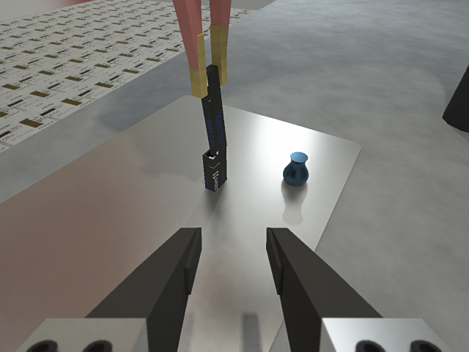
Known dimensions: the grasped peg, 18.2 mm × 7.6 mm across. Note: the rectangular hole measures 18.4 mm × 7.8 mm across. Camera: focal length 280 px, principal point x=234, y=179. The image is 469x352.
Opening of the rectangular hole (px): x=214, y=151
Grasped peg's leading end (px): x=219, y=150
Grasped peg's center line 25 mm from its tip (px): x=215, y=129
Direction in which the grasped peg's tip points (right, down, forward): [0.07, 0.70, 0.71]
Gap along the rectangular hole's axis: 0.0022 m
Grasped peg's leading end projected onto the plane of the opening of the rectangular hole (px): x=219, y=152
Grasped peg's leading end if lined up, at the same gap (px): x=214, y=149
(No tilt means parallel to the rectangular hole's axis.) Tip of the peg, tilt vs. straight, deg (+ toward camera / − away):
-4°
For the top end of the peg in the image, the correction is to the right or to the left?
right
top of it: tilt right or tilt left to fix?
right
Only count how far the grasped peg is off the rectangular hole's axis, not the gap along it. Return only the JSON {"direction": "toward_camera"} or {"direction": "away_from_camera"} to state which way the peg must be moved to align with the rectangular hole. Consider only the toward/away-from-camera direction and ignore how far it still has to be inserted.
{"direction": "away_from_camera"}
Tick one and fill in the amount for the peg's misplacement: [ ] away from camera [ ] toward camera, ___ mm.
Toward camera, 2.9 mm
